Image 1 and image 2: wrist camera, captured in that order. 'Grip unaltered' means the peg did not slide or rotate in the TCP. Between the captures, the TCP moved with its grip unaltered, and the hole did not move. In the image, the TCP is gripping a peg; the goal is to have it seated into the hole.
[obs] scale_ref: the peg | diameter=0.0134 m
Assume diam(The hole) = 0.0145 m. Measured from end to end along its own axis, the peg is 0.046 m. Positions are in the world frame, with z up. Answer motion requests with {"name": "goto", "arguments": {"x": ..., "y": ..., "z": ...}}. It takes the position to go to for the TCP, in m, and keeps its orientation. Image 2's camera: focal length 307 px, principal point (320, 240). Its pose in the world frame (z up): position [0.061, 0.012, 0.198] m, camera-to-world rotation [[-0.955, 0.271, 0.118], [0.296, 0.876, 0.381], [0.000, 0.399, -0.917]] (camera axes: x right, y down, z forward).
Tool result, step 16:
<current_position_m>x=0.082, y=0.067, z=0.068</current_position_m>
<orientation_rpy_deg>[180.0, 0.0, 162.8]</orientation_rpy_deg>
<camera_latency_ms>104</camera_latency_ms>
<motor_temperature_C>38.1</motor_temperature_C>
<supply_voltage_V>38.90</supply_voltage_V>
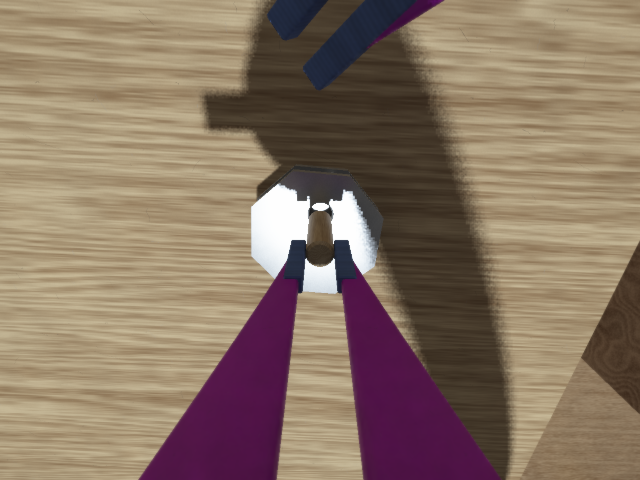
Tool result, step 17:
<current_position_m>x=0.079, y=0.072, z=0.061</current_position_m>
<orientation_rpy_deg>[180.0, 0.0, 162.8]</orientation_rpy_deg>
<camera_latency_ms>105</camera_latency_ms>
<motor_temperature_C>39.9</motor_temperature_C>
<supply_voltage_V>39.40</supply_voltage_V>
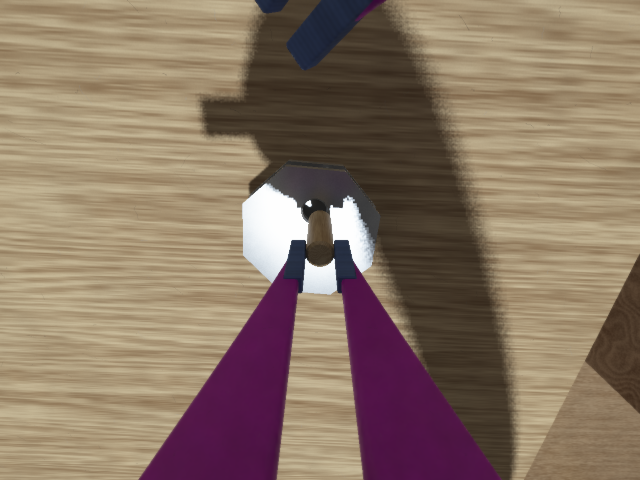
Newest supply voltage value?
39.40 V
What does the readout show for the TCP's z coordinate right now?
0.061 m
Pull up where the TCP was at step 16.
x=0.082, y=0.067, z=0.068
